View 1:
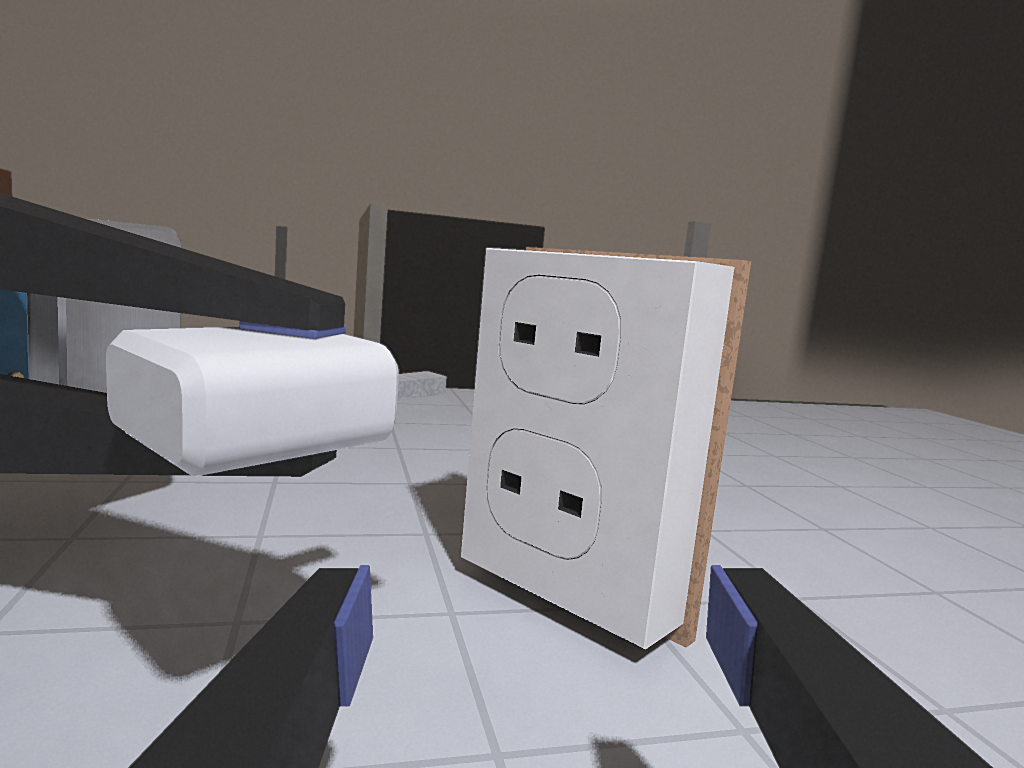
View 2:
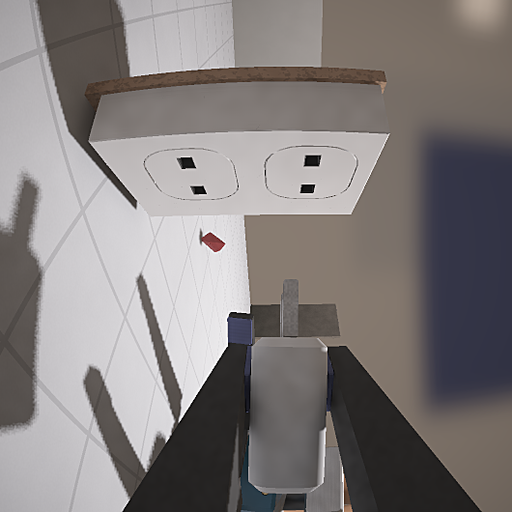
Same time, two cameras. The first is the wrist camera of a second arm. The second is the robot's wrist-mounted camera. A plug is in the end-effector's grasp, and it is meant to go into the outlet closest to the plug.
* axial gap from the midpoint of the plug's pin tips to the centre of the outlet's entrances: 43.9 mm
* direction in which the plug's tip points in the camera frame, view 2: [0.03, -0.96, 0.28]
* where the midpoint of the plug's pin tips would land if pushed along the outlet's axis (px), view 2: (286, 163)

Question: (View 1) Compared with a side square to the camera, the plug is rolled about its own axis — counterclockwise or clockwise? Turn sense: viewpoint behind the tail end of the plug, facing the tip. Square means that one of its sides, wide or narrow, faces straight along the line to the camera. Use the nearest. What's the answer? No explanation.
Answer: clockwise

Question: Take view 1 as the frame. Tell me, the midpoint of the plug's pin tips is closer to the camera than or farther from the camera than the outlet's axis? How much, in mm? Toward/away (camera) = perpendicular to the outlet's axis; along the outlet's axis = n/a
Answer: farther, 10.3 mm

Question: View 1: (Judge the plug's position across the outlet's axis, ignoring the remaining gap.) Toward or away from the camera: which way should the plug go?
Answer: Toward the camera

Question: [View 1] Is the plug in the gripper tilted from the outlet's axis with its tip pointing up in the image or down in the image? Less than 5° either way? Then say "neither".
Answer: neither
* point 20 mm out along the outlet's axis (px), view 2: (311, 225)
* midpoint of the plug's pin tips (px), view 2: (288, 288)
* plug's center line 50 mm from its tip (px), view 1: (190, 394)
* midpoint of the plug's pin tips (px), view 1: (406, 373)
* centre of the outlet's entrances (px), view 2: (309, 175)
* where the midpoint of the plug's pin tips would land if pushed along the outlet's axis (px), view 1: (527, 365)
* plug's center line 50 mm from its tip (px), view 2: (284, 449)
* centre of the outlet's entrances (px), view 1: (555, 338)

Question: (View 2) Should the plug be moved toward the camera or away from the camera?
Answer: away from the camera

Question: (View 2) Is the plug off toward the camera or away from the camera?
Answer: toward the camera
